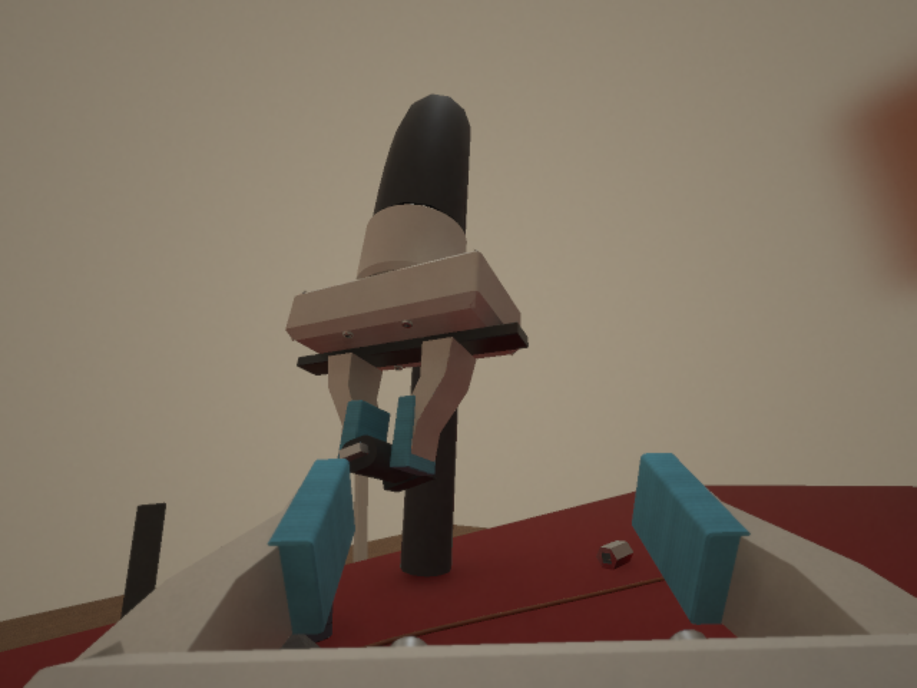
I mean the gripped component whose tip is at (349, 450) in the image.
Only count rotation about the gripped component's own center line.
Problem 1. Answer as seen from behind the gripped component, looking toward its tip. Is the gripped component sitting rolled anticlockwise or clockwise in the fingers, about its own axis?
clockwise
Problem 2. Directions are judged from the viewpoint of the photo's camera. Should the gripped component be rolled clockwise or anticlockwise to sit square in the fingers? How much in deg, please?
clockwise, 19°
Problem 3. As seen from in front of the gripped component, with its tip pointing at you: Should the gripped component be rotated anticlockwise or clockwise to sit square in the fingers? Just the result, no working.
clockwise
